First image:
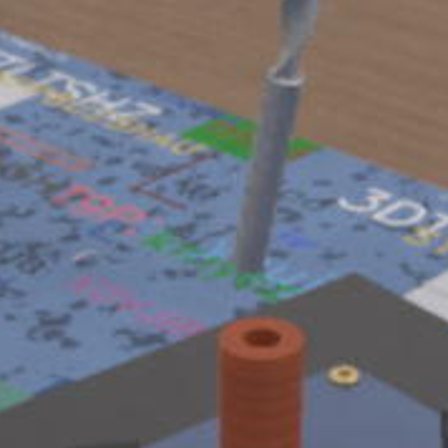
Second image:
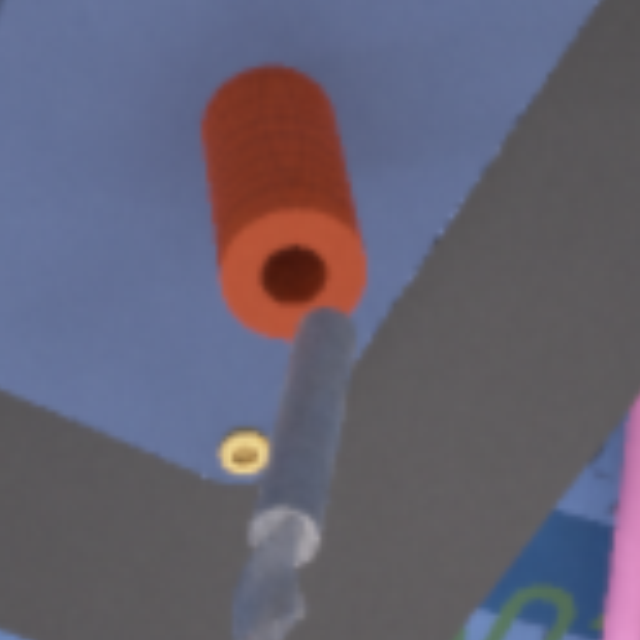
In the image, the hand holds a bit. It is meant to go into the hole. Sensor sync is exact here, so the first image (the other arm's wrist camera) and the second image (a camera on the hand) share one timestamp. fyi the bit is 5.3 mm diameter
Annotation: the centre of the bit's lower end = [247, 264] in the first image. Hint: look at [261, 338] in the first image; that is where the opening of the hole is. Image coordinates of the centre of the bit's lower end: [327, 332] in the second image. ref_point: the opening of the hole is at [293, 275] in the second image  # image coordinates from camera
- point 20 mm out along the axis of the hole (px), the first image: [263, 222]
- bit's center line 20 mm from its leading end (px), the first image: [270, 153]
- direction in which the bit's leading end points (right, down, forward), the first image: [-0.20, 0.74, 0.64]
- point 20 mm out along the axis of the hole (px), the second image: [315, 399]
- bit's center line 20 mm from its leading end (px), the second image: [302, 451]
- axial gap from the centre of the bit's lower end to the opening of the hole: 13.7 mm
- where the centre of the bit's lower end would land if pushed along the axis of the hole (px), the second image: [312, 250]
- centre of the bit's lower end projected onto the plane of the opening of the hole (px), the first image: [246, 343]
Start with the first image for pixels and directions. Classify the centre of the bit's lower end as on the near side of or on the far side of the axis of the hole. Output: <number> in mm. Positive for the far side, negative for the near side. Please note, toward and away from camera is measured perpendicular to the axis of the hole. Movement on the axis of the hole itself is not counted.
-1.8
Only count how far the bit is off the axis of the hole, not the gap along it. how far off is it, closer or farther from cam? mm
closer, 1.8 mm
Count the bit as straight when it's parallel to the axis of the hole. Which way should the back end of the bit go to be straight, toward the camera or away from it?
Away from the camera, by 8°.
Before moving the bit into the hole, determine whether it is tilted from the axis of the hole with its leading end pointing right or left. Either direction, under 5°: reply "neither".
left
